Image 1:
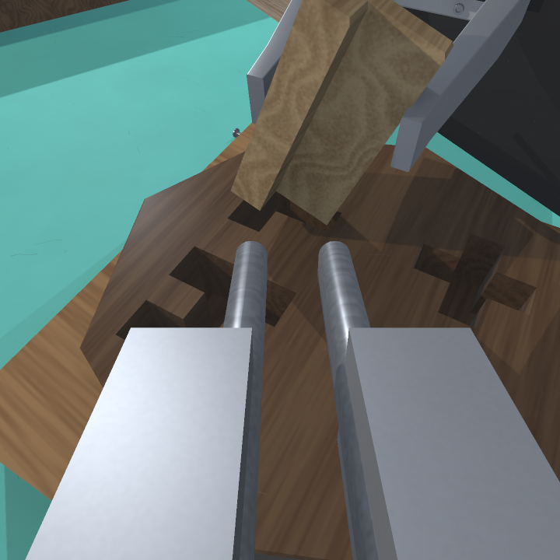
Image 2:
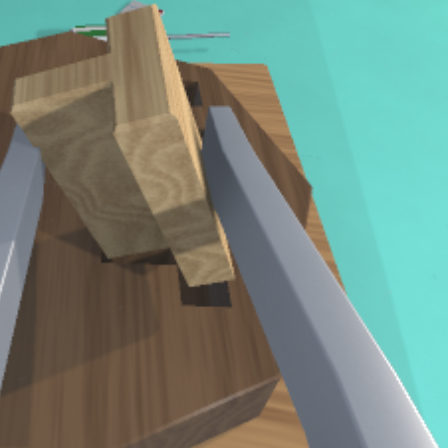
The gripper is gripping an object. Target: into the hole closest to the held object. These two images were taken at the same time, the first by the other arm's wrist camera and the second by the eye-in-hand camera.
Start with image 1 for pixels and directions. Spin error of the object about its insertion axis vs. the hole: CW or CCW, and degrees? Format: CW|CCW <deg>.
CCW 2

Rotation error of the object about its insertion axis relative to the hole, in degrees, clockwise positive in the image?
-2

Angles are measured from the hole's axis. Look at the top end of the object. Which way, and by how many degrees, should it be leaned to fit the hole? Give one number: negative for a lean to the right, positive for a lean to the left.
+19°

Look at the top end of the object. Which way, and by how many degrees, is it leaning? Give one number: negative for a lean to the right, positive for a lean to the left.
-19°

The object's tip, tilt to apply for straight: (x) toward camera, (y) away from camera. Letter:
x

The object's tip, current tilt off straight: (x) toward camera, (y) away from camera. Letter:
y
